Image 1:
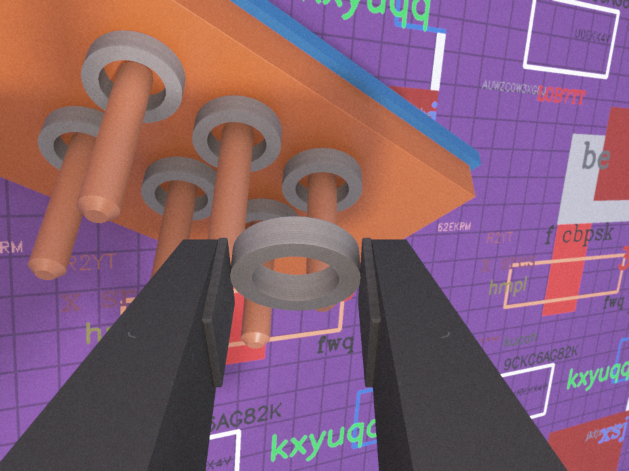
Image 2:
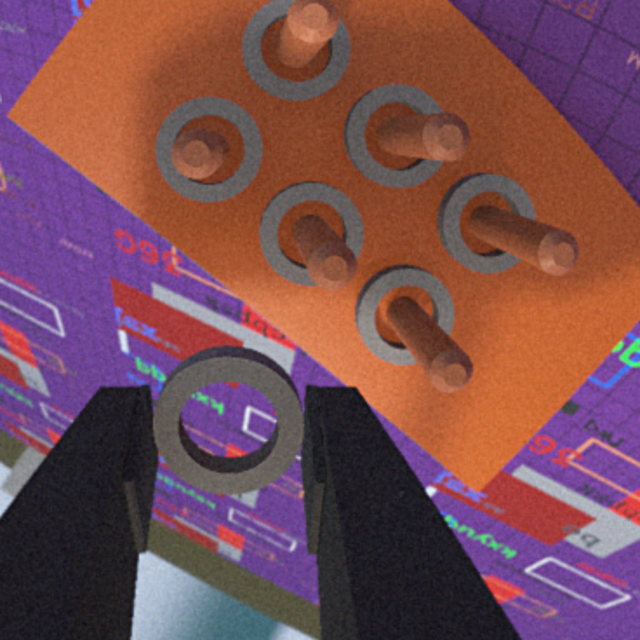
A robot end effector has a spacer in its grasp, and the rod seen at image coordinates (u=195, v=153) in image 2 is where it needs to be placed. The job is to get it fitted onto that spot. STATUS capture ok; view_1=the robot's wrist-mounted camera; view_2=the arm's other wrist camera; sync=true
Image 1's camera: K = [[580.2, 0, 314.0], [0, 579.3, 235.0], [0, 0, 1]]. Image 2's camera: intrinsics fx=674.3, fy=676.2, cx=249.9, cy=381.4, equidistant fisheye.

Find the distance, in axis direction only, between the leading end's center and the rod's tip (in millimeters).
10.0 mm
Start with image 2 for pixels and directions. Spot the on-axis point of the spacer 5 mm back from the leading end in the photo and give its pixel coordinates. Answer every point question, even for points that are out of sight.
[228, 427]
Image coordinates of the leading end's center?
[229, 413]
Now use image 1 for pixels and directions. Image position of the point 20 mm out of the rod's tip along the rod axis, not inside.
[322, 386]
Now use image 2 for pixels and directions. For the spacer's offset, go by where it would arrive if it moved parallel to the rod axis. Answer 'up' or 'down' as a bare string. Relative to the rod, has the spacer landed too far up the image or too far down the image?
down
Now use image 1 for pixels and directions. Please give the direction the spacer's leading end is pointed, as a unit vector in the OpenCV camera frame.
[0.00, -0.82, 0.57]
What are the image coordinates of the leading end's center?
[296, 252]
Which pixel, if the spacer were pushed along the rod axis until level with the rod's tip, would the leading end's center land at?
[297, 209]
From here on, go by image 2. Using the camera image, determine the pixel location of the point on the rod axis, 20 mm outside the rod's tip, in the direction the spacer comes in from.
[184, 157]
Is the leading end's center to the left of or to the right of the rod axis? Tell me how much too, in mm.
Right, 5.1 mm
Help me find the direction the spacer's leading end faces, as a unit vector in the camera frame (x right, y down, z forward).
[0.00, -0.35, 0.94]
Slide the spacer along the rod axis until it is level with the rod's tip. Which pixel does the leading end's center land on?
[230, 390]
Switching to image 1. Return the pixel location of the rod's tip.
[322, 307]
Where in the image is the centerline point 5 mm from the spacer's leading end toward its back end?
[295, 276]
